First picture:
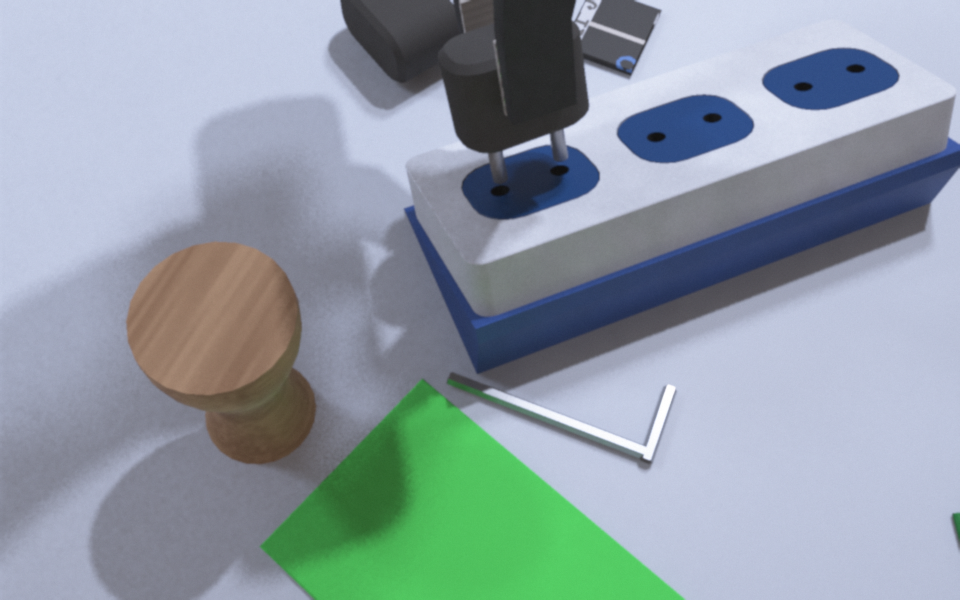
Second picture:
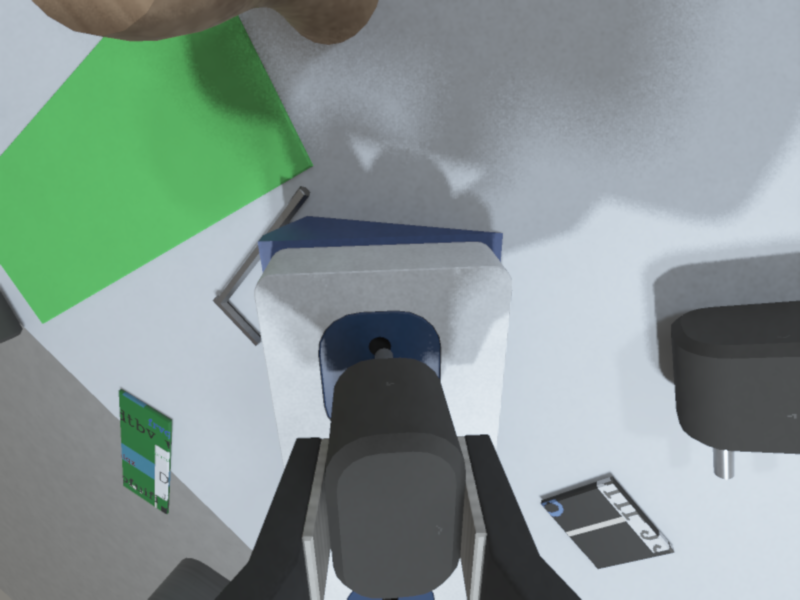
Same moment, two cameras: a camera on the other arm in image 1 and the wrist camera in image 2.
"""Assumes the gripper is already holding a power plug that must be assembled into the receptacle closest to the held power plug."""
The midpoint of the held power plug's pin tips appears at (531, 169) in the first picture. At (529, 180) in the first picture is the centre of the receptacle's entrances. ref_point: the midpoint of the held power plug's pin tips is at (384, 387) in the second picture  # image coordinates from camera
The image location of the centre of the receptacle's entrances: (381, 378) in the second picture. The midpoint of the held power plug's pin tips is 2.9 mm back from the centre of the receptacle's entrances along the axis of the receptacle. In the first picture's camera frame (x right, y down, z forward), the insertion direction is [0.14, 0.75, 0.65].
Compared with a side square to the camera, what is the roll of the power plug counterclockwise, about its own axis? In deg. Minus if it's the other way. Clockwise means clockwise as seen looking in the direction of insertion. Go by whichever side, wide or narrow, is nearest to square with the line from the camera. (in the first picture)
16.9

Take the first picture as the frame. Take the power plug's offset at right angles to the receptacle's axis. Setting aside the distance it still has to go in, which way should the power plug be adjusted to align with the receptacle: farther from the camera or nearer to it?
Nearer

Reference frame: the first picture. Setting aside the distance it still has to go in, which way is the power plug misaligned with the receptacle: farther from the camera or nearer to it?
Farther

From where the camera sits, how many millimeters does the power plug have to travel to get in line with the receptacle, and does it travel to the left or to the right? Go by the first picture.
0.7 mm, to the left
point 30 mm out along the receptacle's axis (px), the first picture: (517, 89)
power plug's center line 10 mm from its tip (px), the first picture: (525, 140)
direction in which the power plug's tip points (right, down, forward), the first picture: [0.18, 0.75, 0.64]
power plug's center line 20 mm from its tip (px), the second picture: (389, 440)
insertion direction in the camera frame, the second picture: [-0.06, -0.42, 0.90]
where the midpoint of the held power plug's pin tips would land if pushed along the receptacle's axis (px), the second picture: (384, 381)
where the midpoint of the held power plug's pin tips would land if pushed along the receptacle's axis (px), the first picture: (532, 178)

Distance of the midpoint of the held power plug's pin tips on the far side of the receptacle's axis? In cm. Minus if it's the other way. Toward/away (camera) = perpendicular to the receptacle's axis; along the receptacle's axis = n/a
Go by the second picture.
0.10

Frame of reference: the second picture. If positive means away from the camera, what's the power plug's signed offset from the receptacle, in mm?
+1.0 mm
